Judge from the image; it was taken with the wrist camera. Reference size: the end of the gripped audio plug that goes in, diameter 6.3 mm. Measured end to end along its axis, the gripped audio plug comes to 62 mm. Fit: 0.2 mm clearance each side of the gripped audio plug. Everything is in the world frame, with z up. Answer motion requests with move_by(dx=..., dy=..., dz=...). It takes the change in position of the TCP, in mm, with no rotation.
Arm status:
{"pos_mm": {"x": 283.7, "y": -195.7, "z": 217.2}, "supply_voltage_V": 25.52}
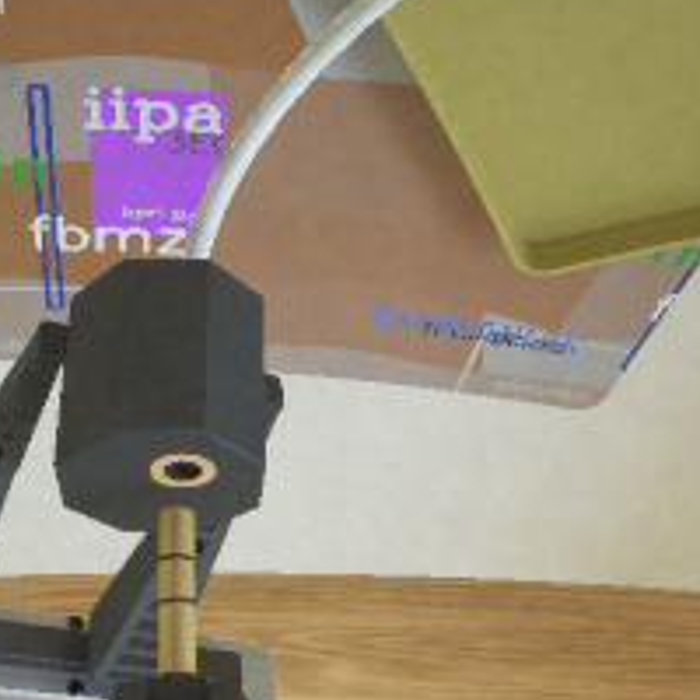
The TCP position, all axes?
{"x": 283.7, "y": -195.7, "z": 217.2}

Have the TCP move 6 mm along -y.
move_by(dx=0.0, dy=-6.0, dz=0.0)
